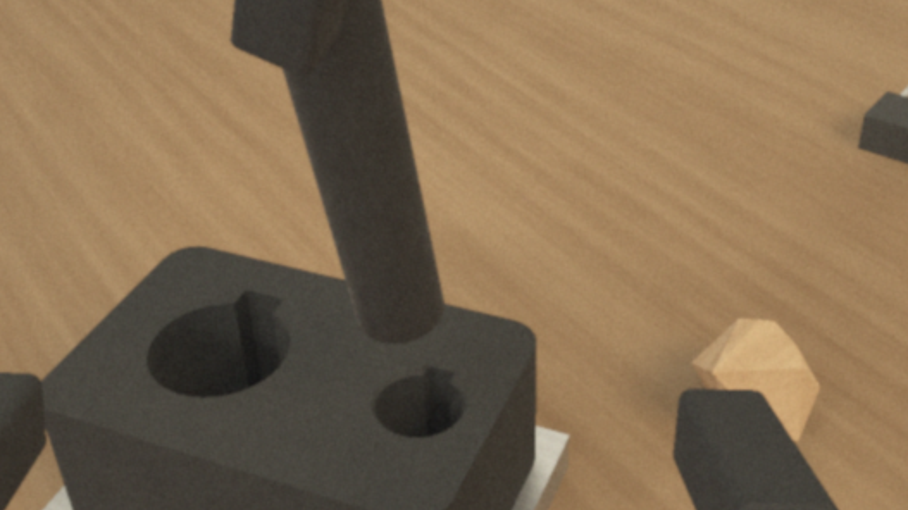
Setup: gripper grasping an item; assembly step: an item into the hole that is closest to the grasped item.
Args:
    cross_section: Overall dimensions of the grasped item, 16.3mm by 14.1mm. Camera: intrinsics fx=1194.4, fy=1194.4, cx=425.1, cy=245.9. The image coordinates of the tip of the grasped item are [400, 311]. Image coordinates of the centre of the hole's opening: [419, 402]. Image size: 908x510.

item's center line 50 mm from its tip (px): [338, 64]
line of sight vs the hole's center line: 46.6 degrees
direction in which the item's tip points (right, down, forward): [0.14, 0.66, 0.73]
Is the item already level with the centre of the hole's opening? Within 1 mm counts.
no
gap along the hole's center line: 23.3 mm
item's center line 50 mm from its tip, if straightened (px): [378, 18]
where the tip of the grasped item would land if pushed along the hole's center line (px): [409, 418]
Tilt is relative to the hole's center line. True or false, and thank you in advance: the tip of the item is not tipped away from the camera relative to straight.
False
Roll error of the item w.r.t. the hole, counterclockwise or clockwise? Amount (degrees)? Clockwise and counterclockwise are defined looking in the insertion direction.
counterclockwise, 1.7 degrees
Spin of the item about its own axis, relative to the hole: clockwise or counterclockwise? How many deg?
counterclockwise, 1.7 degrees
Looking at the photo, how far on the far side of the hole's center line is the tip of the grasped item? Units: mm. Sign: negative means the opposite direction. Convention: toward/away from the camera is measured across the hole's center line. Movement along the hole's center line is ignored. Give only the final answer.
-3.5
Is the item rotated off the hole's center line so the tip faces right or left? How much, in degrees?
right, 6.2 degrees
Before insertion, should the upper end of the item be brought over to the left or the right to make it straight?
right
